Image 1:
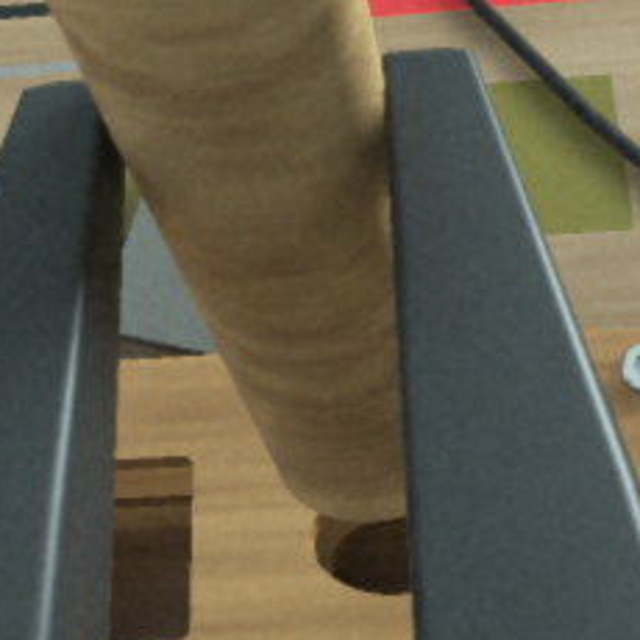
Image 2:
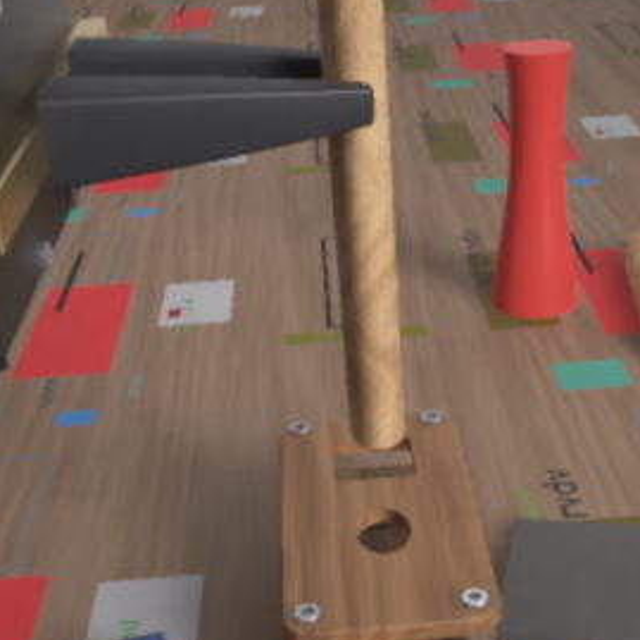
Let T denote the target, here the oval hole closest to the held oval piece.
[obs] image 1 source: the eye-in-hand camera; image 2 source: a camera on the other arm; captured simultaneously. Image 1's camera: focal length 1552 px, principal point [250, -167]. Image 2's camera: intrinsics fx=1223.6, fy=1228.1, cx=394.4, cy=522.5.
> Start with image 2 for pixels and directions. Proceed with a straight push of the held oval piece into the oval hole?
Yes. It's lined up and straight, so slide it straight in.
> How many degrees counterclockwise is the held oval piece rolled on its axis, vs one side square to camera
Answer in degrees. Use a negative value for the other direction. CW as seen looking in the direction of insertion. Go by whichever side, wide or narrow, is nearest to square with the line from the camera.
2
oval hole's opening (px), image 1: [394, 534]
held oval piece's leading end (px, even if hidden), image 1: [369, 462]
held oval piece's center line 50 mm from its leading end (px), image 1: [297, 253]
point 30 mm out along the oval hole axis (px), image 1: [364, 447]
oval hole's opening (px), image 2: [383, 530]
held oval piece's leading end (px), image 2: [377, 430]
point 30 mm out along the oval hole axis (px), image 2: [375, 411]
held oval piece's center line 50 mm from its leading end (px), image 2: [362, 201]
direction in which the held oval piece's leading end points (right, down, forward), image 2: [0.05, 0.84, 0.53]
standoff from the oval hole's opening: 25.4 mm
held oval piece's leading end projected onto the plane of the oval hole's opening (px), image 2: [383, 530]
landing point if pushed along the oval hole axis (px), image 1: [394, 534]
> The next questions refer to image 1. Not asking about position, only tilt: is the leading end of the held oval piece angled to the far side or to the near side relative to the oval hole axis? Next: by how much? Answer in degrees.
0°
